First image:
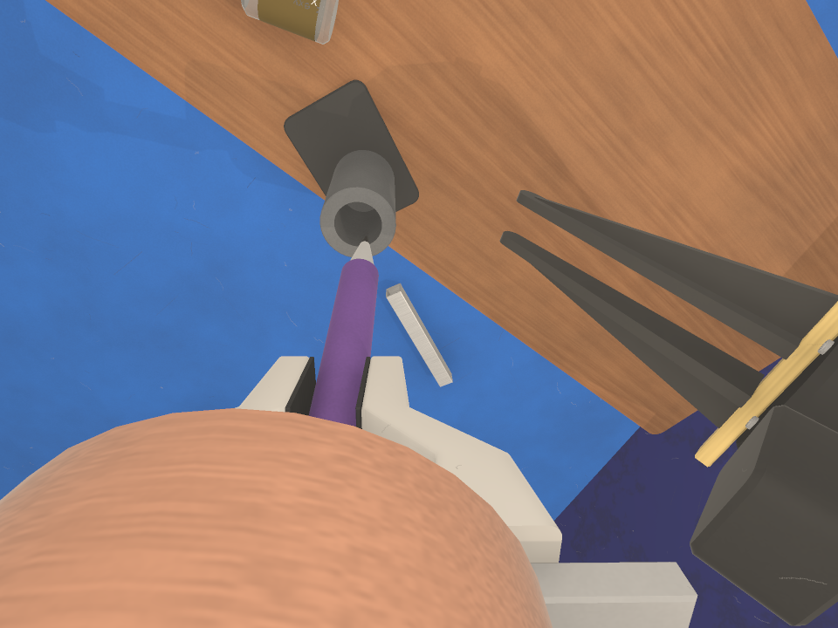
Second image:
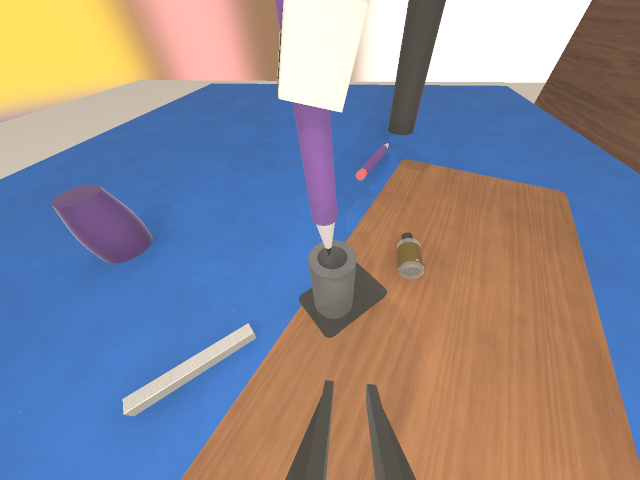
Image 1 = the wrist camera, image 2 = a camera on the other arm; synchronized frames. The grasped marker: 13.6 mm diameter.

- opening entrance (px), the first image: [358, 224]
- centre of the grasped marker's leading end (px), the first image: [366, 237]
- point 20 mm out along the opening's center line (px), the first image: [355, 245]
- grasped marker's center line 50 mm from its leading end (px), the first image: [354, 307]
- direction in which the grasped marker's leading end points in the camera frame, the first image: [-0.01, -0.60, 0.80]
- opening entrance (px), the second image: [332, 257]
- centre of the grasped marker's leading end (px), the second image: [329, 254]
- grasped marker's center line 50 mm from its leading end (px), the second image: [320, 183]
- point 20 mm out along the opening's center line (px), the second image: [331, 235]
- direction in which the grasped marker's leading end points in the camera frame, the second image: [0.08, 0.70, 0.71]
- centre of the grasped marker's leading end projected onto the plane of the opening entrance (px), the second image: [329, 261]
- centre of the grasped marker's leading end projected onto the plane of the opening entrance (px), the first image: [366, 230]
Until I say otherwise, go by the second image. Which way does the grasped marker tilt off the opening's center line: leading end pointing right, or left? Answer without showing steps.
right
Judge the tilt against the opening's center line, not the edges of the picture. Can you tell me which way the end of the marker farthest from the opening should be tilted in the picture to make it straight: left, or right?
Right
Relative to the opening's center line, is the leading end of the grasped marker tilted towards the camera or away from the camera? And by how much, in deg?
towards, 2°
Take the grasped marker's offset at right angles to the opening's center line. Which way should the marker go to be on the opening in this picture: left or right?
right
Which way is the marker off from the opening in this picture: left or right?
left
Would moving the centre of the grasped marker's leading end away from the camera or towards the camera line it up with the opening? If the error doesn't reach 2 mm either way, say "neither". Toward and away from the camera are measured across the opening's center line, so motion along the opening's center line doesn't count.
away
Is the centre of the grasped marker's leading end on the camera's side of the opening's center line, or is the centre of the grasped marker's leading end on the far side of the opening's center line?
camera's side
